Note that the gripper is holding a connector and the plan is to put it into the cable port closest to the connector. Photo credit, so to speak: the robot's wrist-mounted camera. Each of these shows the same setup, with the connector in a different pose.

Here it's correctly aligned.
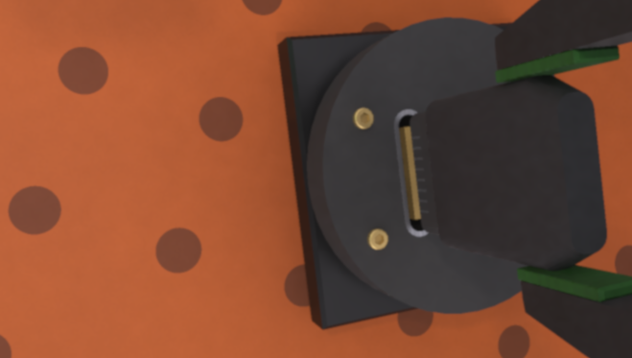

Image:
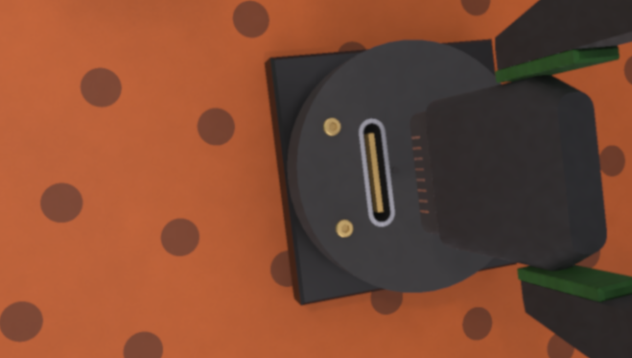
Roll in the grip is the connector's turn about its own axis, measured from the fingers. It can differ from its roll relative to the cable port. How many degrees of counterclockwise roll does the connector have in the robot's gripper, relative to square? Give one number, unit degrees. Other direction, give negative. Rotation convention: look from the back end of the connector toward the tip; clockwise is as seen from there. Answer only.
0
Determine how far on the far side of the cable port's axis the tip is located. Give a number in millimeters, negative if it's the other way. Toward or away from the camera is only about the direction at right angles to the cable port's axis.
0
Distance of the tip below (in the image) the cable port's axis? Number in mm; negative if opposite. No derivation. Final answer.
0
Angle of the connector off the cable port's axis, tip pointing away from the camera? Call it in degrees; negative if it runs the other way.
-3
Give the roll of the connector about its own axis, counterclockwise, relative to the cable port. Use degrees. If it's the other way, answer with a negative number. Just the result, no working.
0
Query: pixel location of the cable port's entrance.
(376, 172)

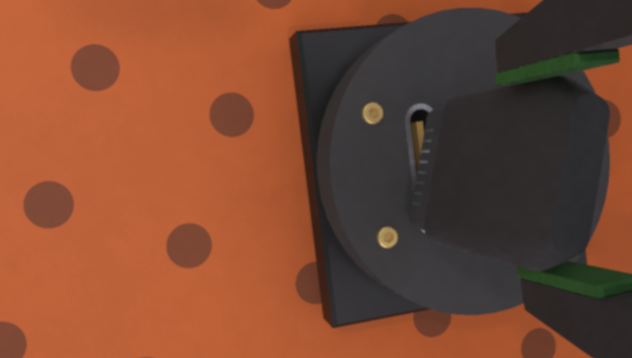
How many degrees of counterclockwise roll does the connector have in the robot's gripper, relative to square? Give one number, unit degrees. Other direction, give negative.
-17
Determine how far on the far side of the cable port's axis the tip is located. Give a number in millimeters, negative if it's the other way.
0
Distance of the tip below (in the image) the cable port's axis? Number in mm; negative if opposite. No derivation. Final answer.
0
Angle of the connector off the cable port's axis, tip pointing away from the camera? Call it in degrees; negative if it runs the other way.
-3
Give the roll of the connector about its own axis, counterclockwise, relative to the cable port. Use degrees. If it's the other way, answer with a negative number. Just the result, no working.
-17
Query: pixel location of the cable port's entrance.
(426, 169)

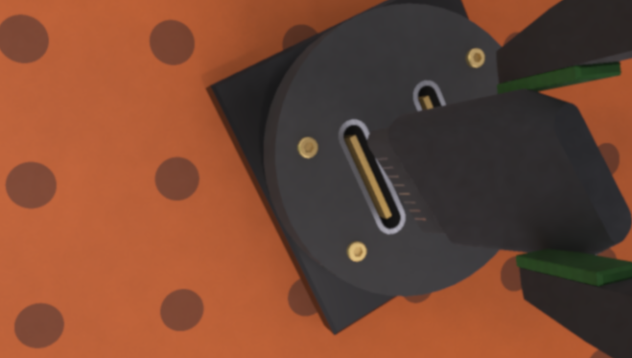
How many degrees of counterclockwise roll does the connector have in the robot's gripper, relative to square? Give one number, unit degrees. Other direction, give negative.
+30
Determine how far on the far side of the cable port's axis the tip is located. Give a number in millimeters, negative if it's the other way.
+2
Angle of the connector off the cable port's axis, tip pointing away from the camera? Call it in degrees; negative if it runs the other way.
-10
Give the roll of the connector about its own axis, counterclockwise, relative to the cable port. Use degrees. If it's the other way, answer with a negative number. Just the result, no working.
+9
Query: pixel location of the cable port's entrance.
(372, 177)

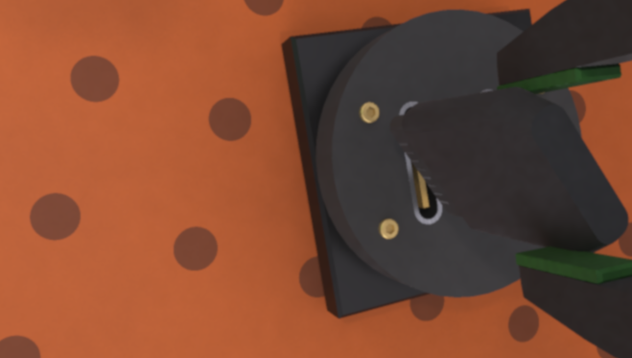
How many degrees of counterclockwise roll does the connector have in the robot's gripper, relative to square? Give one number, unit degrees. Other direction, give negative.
+31
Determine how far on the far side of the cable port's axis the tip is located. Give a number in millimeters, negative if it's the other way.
-3
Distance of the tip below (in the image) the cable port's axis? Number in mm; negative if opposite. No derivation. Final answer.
+1
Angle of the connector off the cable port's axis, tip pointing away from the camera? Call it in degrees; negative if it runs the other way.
+1
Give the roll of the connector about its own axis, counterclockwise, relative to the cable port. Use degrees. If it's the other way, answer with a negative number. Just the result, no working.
+29
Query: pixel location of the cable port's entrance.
(420, 163)
